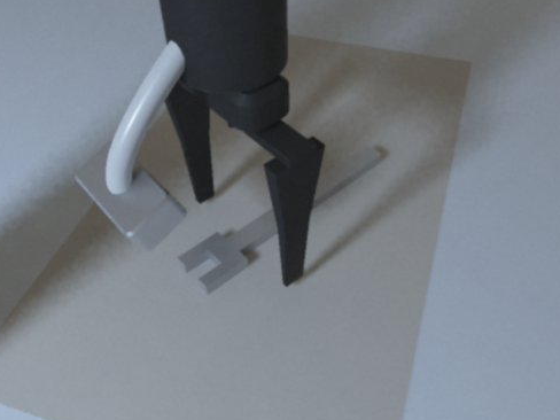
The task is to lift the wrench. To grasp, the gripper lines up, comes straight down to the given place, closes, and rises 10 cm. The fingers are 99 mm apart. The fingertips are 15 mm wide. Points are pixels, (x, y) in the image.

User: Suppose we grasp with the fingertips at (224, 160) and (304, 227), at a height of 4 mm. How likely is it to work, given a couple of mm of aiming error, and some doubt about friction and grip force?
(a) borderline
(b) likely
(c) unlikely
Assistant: b
